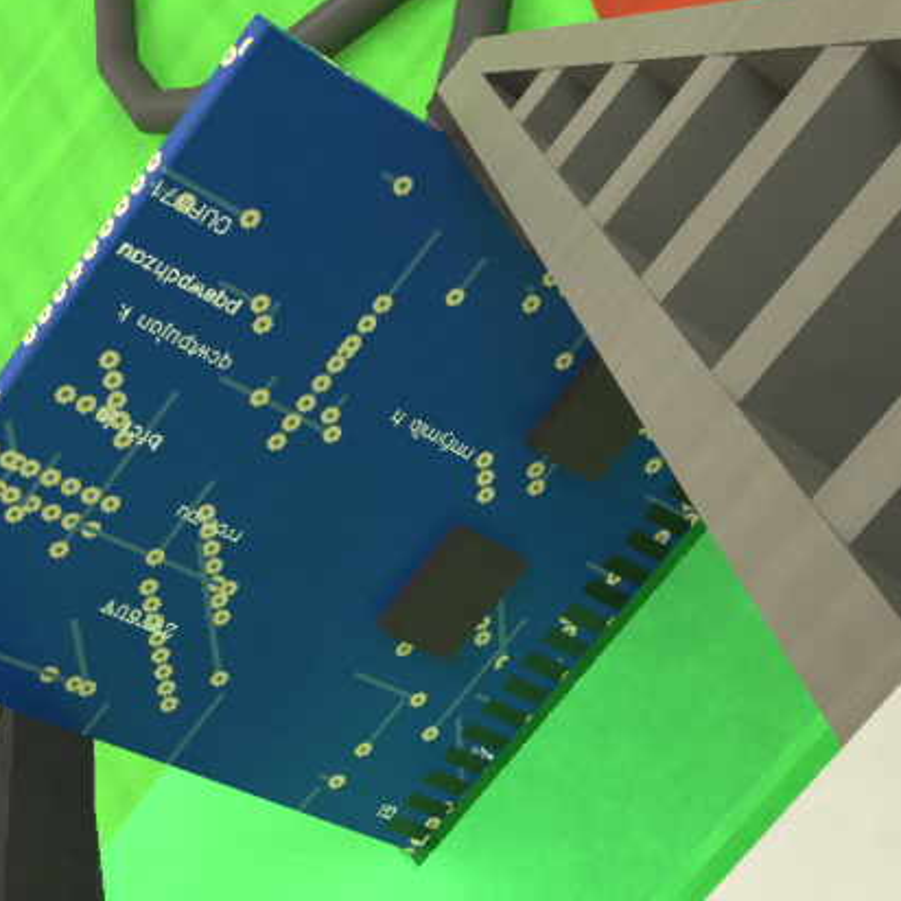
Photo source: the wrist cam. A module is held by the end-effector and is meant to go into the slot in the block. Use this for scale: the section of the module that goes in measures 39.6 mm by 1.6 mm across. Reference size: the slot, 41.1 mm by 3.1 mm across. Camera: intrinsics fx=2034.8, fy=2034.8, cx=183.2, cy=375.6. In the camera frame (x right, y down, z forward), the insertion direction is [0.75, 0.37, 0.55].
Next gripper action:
It's lined up and straight, so push it straight in.
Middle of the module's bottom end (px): (603, 618)
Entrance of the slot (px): (602, 616)
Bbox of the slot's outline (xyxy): [394, 348, 832, 867]
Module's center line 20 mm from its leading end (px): (381, 511)
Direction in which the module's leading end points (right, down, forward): [0.75, 0.37, 0.55]
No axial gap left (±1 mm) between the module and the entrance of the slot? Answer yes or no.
Yes
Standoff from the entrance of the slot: 0 mm
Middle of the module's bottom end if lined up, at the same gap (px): (600, 615)
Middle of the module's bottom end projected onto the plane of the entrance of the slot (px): (605, 619)
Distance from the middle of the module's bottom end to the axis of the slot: 0 mm
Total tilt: 0 deg
